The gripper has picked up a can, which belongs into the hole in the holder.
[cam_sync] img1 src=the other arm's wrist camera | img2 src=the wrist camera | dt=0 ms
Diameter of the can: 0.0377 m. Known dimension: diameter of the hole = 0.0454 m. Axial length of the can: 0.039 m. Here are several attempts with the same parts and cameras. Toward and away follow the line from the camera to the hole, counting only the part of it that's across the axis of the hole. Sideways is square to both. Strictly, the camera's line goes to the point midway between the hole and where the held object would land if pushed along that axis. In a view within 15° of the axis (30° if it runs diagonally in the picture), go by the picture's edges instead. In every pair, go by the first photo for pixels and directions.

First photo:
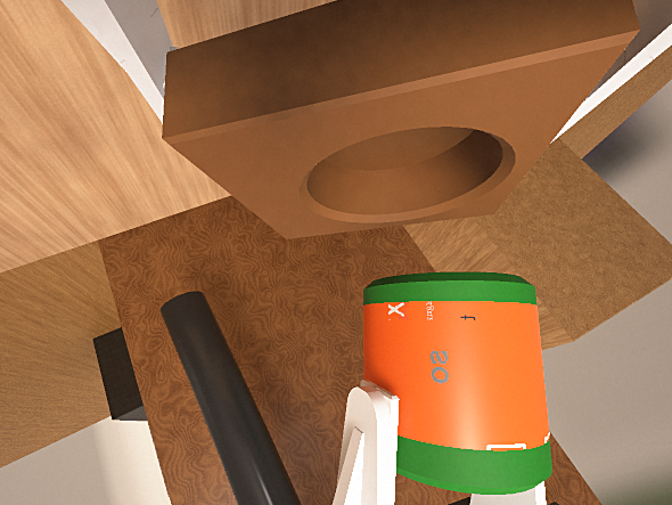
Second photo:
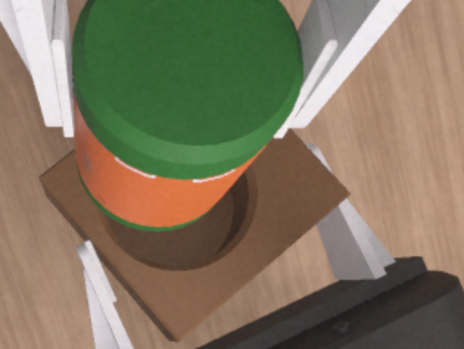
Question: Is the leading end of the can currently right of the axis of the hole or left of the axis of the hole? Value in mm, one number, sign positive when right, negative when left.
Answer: 7

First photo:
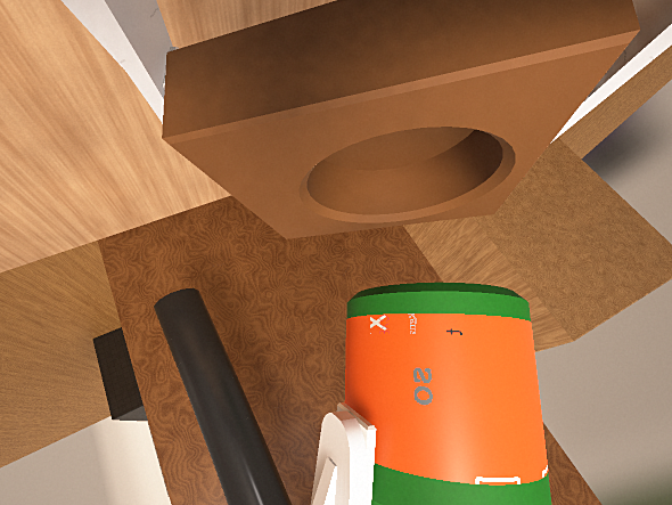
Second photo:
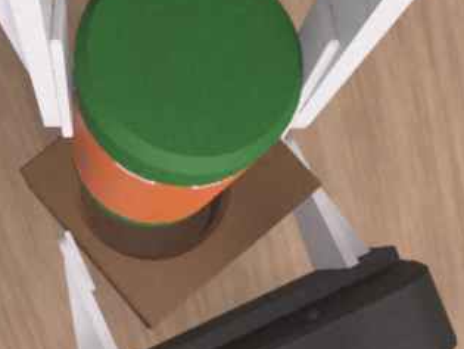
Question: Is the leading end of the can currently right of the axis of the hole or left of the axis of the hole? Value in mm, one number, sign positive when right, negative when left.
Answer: 4

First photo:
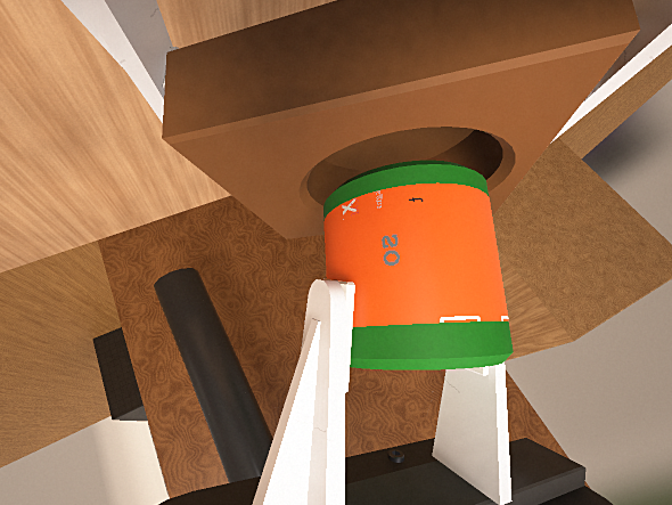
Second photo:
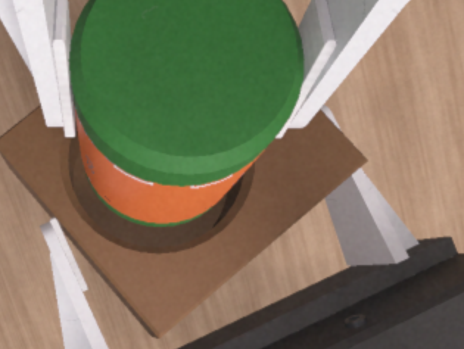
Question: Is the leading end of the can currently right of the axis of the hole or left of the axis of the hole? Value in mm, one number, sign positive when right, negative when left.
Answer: 0

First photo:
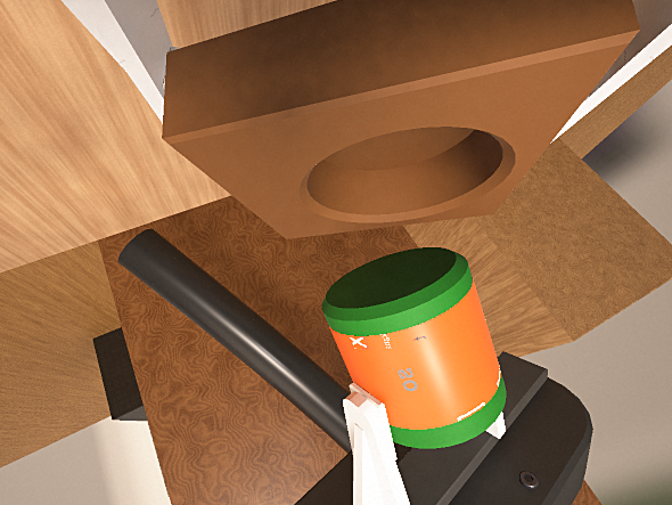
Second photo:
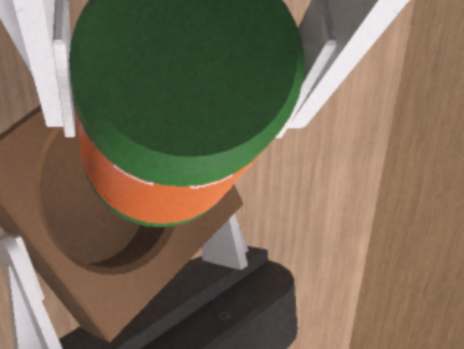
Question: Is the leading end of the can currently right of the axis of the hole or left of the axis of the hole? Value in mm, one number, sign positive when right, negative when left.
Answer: -5

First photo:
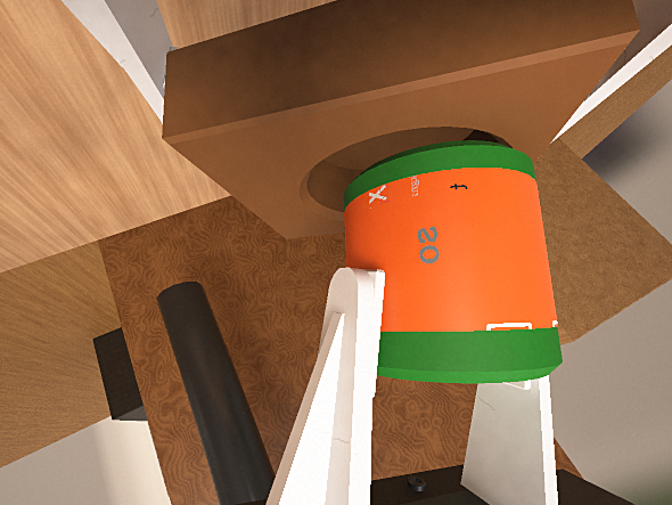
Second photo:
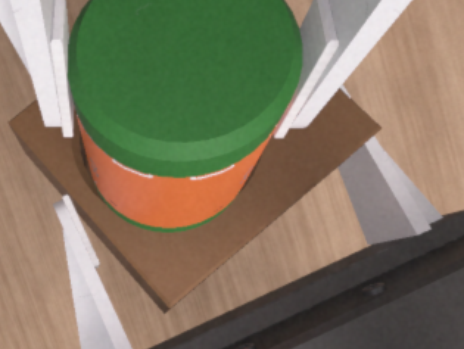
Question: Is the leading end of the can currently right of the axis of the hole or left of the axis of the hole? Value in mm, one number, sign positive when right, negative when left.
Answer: 7

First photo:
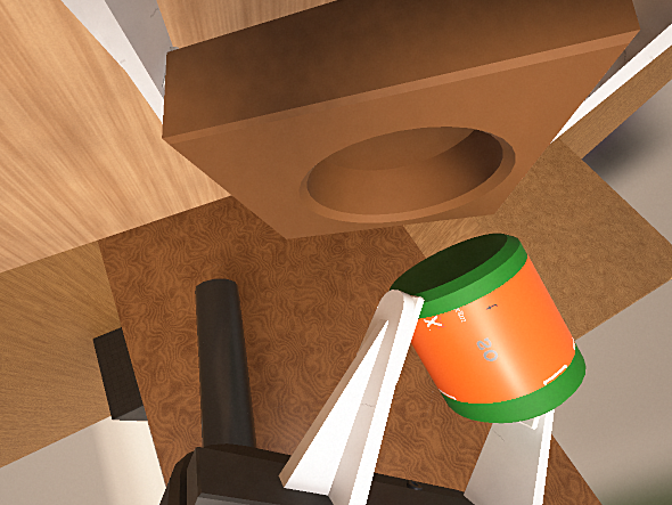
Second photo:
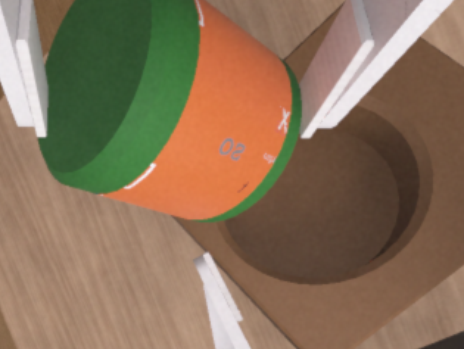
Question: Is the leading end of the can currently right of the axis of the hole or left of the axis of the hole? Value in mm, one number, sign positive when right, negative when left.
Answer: 9
